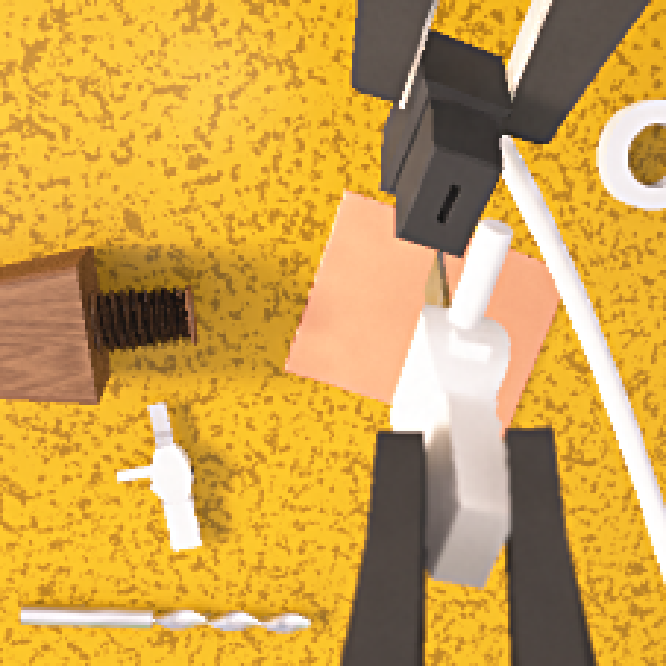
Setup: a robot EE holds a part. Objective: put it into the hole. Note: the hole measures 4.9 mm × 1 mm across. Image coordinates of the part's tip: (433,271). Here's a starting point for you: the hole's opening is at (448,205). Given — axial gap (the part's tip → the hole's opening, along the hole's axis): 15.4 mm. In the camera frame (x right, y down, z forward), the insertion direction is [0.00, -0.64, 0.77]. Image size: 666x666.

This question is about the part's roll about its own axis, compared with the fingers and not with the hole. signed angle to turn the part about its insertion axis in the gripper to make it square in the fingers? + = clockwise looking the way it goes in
-17.8°
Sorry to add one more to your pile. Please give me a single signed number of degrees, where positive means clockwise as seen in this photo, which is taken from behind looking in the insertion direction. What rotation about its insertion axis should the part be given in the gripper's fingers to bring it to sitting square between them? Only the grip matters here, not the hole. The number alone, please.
-17.8
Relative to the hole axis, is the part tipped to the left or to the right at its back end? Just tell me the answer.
Right
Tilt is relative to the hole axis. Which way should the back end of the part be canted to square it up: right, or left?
It should be canted left.
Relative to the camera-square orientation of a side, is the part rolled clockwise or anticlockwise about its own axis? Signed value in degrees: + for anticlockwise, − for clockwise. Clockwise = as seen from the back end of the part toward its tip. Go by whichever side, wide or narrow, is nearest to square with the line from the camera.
-23.3
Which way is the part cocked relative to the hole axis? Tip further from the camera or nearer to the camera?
Further
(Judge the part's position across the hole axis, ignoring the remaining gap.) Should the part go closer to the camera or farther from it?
Farther
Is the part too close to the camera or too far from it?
Too close
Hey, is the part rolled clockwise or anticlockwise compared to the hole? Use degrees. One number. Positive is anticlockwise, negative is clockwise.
5.1
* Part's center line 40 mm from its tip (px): (470,535)
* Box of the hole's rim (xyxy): [436, 184, 461, 224]
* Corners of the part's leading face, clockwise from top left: (436,250), (443,252), (430,291), (424,289)
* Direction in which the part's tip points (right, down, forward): [-0.05, -0.60, 0.80]
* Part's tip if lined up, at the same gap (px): (452,276)
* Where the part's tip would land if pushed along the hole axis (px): (430,199)
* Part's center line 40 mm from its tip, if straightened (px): (444,557)
